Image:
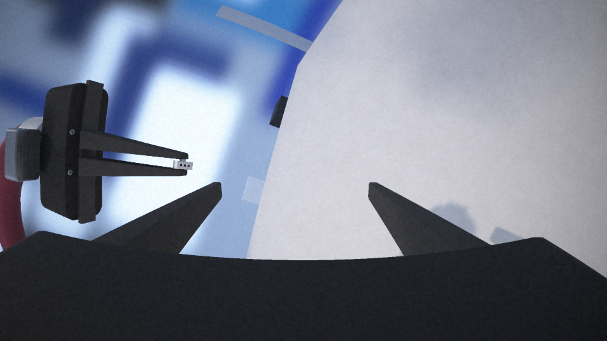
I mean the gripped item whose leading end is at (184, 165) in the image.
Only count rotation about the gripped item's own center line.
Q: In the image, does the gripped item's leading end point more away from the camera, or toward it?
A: Toward
